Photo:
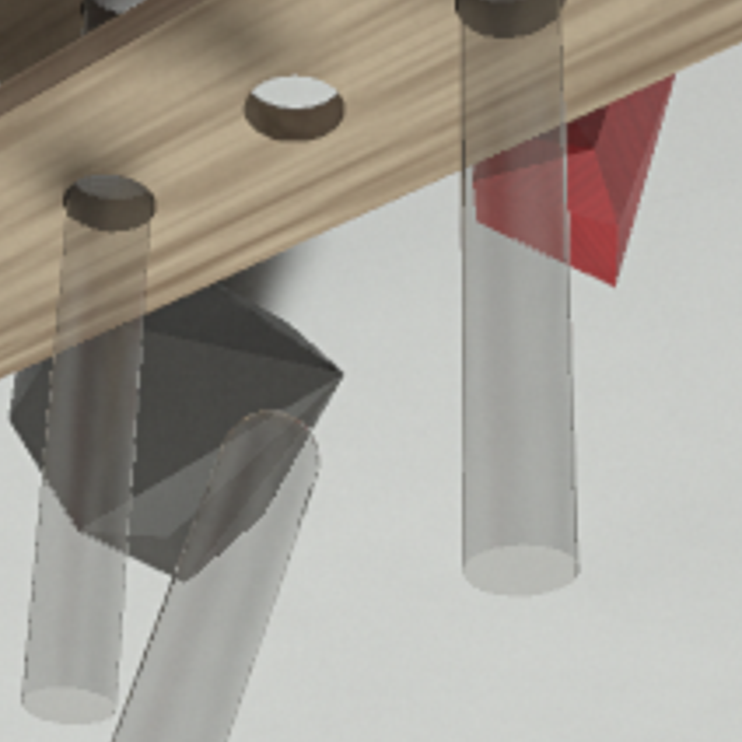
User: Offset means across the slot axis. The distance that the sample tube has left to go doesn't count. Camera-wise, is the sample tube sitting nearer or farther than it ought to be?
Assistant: nearer
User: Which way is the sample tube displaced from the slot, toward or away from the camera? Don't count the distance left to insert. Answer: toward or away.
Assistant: toward
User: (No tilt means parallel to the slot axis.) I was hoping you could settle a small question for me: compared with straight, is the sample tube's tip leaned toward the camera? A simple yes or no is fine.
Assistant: No
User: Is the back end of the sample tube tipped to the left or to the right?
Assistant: left
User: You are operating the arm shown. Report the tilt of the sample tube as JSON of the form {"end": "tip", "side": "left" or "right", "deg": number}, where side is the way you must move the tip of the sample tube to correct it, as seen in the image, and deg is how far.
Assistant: {"end": "tip", "side": "left", "deg": 14}
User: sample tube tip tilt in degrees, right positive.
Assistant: 14
